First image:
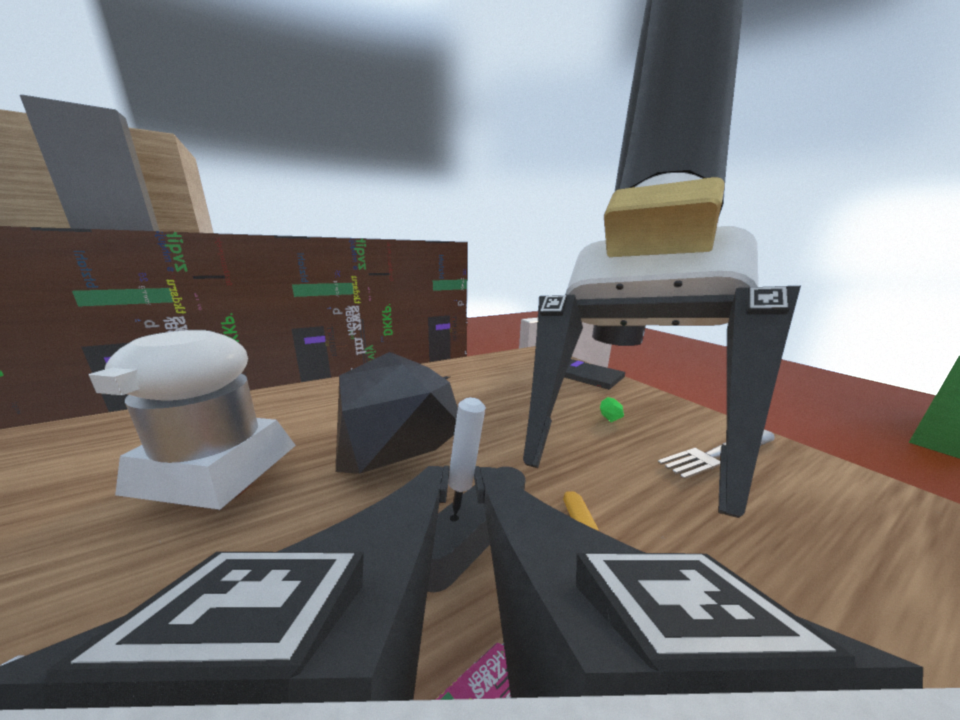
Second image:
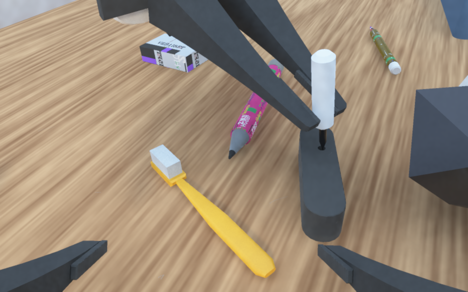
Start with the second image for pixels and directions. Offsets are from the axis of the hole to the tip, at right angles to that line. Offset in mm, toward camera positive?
0.9 mm
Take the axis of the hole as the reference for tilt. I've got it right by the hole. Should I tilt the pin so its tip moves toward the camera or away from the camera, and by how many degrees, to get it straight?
Tip toward the camera, 6°
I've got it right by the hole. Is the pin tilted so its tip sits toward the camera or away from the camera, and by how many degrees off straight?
Tip away from the camera, 6°
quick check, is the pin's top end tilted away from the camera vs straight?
no
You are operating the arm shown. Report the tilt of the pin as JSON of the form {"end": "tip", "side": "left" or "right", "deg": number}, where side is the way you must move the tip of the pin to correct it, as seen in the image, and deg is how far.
{"end": "tip", "side": "left", "deg": 4}
